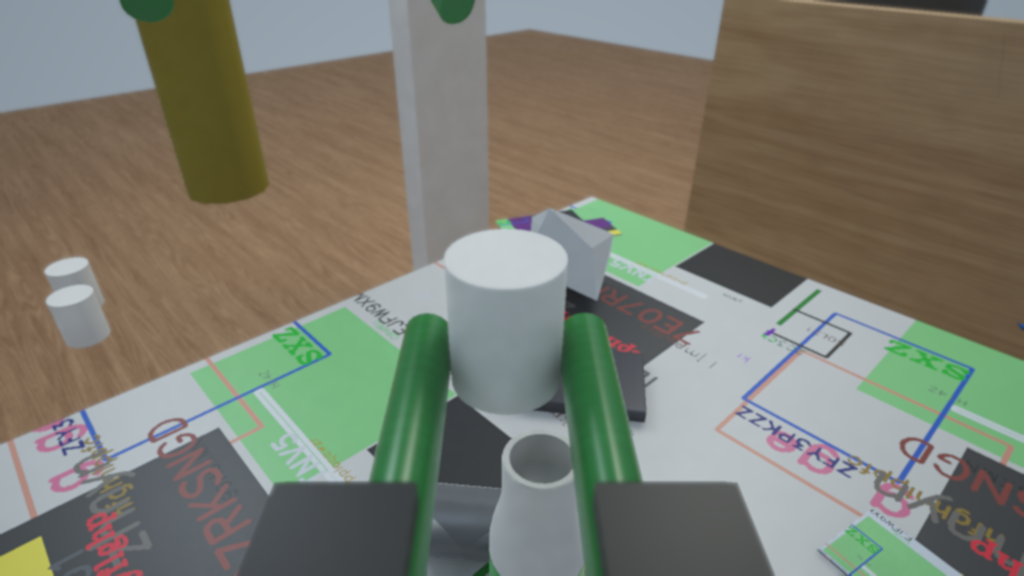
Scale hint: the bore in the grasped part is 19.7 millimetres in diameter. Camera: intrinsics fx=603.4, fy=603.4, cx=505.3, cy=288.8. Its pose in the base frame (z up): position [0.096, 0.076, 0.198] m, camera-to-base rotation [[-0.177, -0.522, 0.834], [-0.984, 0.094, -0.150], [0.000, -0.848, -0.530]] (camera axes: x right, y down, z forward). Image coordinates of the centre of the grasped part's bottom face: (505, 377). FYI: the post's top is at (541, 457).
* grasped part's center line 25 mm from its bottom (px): (505, 275)
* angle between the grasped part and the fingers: 90°
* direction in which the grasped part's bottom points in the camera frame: [0.00, 0.85, 0.53]
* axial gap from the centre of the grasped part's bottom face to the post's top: 25.3 mm
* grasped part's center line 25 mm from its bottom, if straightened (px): (505, 275)
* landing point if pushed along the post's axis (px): (505, 461)
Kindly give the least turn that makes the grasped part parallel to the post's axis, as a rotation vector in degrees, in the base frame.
[0, 0, 0]
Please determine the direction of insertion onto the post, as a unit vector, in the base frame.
[0.00, 0.00, -1.00]
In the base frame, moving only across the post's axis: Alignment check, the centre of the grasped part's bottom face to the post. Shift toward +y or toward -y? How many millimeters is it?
-y, 8.5 mm
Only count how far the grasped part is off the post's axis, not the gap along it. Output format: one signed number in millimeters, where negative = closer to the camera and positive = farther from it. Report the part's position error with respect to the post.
-1.6
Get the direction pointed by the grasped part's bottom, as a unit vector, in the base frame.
[0.00, 0.00, -1.00]
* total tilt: 0°
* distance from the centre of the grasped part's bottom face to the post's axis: 8.5 mm
